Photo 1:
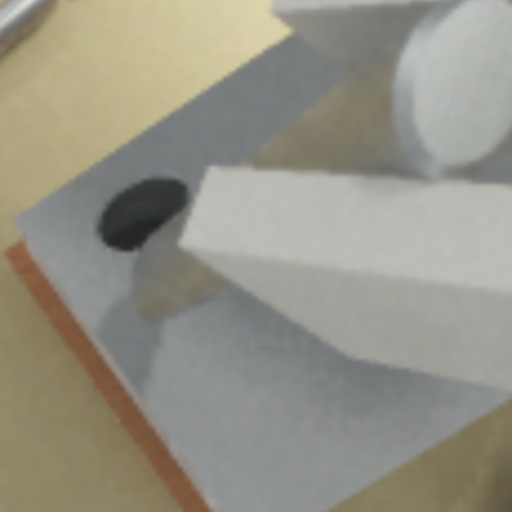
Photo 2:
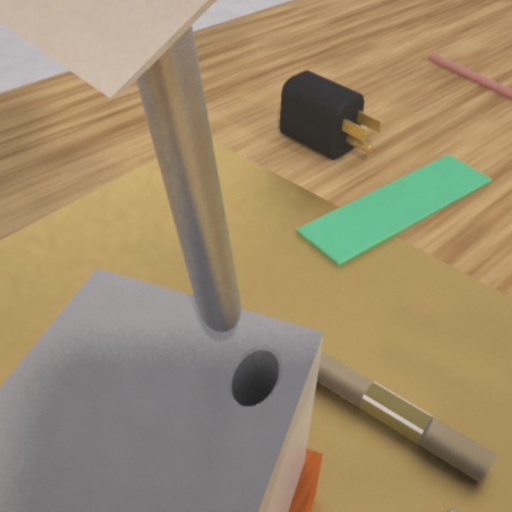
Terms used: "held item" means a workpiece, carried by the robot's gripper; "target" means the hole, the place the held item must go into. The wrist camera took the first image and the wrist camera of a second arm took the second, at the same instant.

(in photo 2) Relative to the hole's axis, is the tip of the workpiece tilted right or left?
Right
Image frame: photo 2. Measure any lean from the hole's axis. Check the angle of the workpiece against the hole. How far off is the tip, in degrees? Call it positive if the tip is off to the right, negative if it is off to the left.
+7°
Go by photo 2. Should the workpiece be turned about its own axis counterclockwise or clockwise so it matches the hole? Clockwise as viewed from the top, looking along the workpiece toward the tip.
Clockwise
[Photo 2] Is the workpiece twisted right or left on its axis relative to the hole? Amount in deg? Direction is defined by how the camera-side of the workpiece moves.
33 deg right
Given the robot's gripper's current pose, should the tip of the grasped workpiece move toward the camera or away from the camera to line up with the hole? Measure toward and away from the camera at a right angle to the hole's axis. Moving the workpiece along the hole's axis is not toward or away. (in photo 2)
Toward
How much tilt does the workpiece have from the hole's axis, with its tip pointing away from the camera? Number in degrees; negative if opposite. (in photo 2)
8
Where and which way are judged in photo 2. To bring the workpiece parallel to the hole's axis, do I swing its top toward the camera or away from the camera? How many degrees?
8 deg away
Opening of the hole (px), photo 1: (144, 213)
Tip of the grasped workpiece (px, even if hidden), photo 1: (165, 273)
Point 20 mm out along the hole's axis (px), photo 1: (147, 192)
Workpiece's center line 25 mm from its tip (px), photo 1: (209, 245)
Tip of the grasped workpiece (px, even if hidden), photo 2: (219, 304)
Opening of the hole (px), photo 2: (255, 375)
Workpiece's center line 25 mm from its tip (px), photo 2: (201, 224)
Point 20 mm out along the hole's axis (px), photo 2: (258, 311)
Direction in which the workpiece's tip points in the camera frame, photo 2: [0.06, 0.65, 0.76]
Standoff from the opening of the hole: 13.9 mm
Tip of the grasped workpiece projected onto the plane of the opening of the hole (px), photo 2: (219, 347)
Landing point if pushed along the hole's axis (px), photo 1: (161, 282)
